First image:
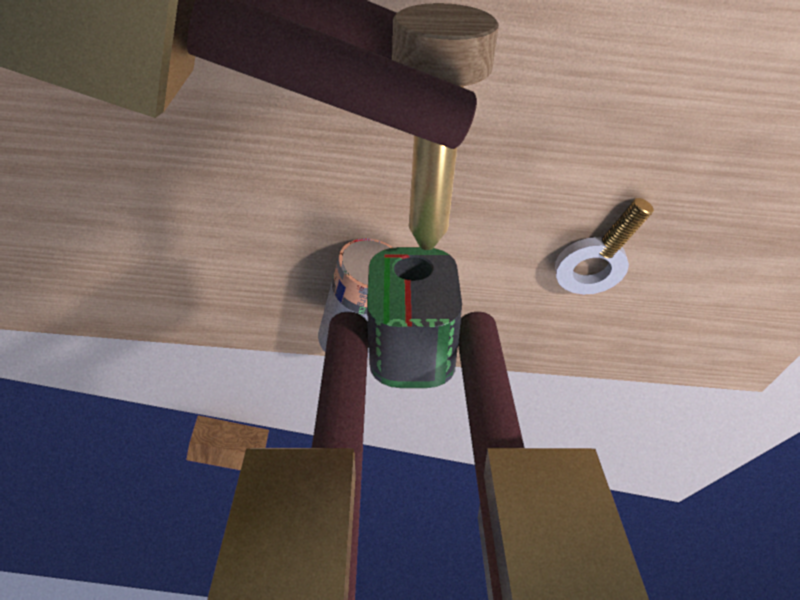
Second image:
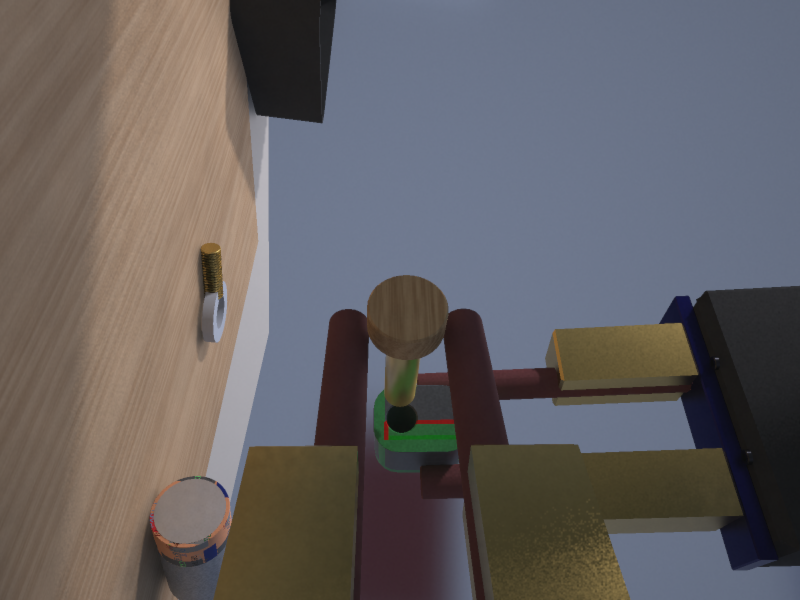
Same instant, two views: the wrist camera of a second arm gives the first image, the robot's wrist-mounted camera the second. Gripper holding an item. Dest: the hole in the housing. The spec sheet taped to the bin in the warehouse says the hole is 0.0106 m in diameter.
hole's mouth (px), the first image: [412, 267]
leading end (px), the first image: [426, 245]
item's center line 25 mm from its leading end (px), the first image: [433, 162]
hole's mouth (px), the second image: [401, 417]
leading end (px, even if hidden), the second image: [398, 400]
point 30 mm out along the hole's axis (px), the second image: [403, 381]
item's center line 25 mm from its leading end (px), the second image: [402, 365]
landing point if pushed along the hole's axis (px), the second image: [398, 408]
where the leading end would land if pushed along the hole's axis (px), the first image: [425, 265]

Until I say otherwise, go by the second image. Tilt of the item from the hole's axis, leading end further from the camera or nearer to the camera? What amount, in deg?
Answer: 2 degrees nearer

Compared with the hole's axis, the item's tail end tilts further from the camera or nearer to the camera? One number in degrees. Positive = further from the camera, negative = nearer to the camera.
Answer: 2

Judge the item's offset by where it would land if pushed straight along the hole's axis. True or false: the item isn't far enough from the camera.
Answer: False

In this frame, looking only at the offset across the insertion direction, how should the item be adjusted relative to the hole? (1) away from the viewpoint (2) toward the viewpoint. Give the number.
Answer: 2

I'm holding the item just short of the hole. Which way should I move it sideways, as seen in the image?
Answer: Right.

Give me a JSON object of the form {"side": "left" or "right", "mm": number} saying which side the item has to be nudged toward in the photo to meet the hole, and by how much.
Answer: {"side": "right", "mm": 1.2}

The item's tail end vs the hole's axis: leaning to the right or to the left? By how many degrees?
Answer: 1 degree right
